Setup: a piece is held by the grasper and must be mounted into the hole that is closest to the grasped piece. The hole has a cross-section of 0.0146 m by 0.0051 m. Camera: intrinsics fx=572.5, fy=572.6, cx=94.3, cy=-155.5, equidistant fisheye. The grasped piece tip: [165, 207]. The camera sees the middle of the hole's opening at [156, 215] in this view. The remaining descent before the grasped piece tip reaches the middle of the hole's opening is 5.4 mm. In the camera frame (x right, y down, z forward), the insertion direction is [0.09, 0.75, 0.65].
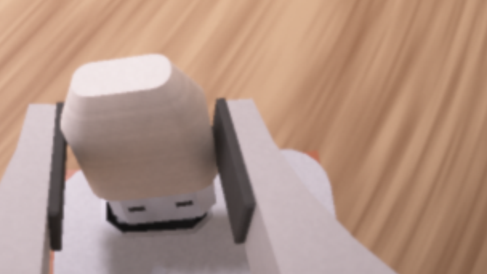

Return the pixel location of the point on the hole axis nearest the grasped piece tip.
[156, 207]
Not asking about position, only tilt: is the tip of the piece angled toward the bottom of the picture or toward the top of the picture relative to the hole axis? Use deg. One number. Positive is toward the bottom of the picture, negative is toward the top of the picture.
17
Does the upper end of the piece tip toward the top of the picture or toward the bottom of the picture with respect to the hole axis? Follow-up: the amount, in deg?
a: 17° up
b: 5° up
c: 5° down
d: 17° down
a
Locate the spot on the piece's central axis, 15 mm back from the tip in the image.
[145, 148]
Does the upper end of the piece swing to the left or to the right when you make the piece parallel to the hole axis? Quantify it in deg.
Right, 9°
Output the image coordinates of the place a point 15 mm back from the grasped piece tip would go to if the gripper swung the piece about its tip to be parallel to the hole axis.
[167, 180]
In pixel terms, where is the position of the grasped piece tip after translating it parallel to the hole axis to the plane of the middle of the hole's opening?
[164, 215]
